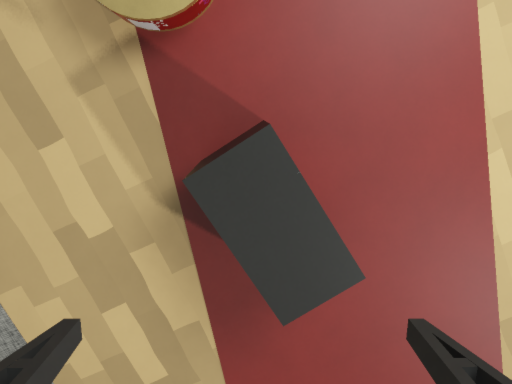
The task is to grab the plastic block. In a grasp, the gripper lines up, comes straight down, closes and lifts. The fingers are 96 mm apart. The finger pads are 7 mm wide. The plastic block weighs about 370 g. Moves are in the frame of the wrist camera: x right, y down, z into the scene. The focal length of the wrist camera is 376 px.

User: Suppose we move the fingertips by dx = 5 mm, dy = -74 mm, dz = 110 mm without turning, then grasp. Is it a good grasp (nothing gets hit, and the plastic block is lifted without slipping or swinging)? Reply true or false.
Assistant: false
